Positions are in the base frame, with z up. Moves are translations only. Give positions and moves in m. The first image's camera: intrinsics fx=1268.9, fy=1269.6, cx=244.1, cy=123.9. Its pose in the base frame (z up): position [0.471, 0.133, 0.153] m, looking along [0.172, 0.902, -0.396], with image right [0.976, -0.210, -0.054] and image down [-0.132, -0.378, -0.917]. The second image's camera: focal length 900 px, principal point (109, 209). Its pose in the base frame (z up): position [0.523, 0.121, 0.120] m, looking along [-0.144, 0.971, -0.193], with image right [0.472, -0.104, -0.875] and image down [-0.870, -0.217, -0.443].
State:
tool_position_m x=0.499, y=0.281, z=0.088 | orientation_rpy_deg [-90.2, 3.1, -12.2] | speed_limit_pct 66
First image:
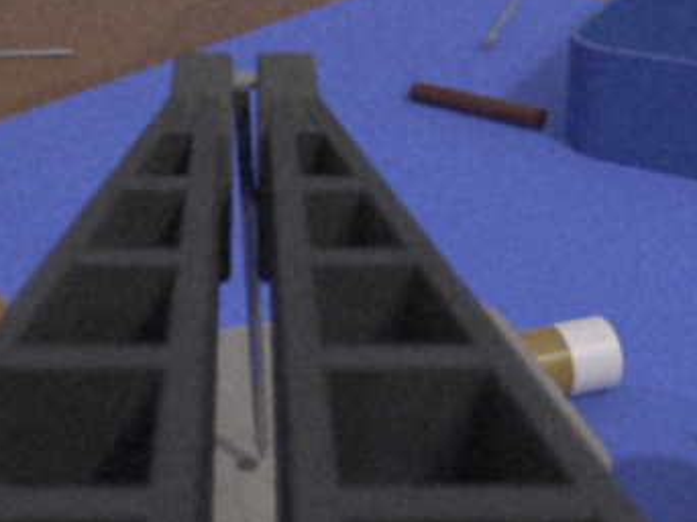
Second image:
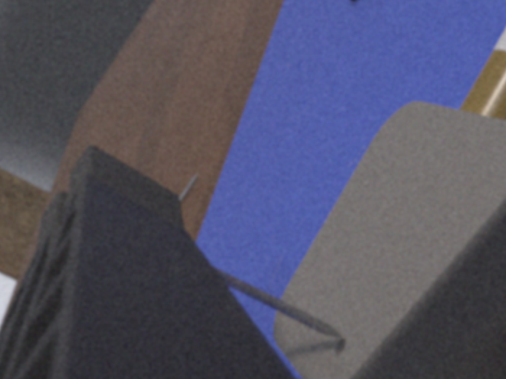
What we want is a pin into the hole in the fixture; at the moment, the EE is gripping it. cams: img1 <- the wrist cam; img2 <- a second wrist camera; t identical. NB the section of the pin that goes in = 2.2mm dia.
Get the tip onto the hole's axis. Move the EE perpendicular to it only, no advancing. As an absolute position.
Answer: x=0.497, y=0.283, z=0.088
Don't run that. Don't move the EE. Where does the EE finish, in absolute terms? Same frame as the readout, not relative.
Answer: x=0.499, y=0.281, z=0.088
